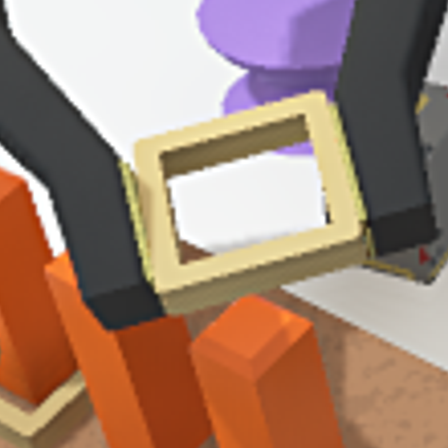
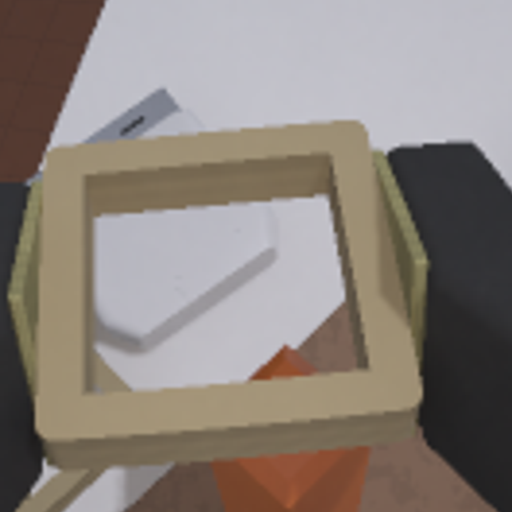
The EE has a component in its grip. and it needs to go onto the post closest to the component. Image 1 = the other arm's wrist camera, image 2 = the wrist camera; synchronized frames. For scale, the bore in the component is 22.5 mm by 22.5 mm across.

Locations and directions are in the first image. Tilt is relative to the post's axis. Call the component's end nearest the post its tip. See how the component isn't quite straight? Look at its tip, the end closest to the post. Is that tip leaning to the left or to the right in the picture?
Right

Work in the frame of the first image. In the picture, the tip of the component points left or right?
right

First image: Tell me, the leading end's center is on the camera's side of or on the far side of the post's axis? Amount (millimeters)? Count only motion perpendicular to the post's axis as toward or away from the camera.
Camera's side, 2.6 mm

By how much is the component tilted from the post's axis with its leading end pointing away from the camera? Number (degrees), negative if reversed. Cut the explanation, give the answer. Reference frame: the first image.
6

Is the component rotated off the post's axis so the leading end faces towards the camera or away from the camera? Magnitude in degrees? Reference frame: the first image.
Away, 6°

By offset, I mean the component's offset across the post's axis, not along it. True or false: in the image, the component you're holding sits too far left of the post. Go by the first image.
False

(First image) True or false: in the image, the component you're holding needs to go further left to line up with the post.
True
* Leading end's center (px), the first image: (252, 214)
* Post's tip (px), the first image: (248, 326)
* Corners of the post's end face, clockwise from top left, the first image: (203, 334), (245, 294), (292, 317), (250, 359)
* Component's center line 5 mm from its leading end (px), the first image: (245, 193)
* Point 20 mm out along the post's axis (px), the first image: (222, 236)
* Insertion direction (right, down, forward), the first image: [0.10, 0.75, 0.65]
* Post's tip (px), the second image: (287, 418)
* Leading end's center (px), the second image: (219, 305)
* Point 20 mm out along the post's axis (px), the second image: (283, 346)
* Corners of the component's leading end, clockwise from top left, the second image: (56, 189), (360, 162), (415, 441), (50, 473)
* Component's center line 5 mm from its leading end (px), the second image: (217, 273)
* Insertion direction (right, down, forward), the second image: [0.12, 0.51, 0.85]
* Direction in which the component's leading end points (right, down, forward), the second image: [0.08, 0.60, 0.79]
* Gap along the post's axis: 25.3 mm
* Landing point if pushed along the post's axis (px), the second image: (238, 403)
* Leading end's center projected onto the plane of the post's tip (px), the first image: (282, 328)

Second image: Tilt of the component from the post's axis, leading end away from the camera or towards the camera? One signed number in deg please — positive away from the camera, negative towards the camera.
-6

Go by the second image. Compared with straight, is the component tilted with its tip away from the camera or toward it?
It's tilted with its tip toward the camera.
